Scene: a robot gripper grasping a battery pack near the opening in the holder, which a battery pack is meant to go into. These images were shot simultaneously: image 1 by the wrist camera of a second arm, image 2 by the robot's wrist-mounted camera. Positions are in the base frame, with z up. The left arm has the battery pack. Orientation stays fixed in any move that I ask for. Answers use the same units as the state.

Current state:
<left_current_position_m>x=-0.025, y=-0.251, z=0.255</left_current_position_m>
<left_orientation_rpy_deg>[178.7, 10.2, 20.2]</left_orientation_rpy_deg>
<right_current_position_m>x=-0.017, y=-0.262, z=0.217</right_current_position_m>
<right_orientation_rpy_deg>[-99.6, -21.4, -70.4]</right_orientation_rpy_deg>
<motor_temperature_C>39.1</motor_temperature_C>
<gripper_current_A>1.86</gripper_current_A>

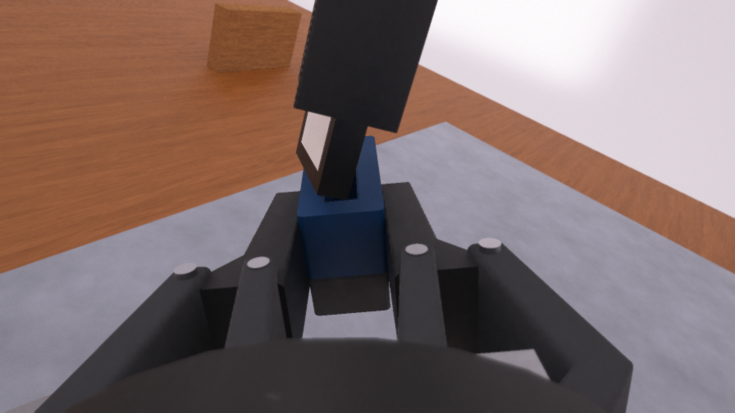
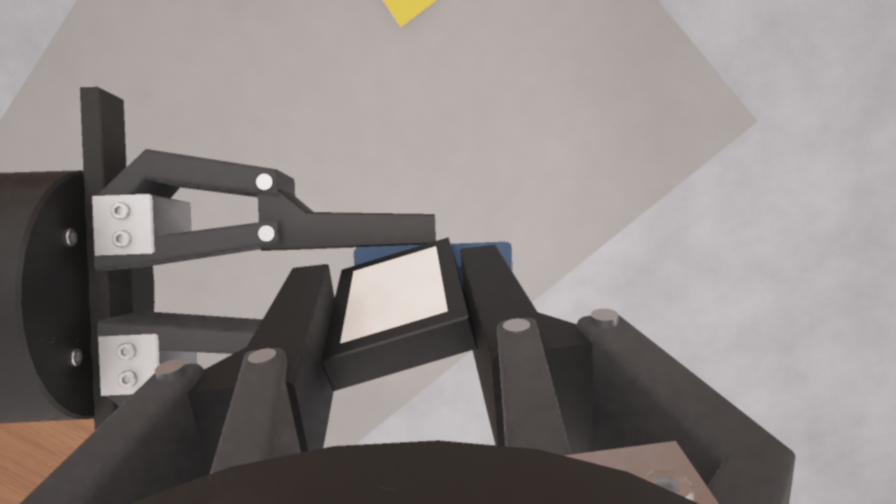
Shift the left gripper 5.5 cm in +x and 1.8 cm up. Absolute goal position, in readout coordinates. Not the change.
x=0.030, y=-0.251, z=0.273
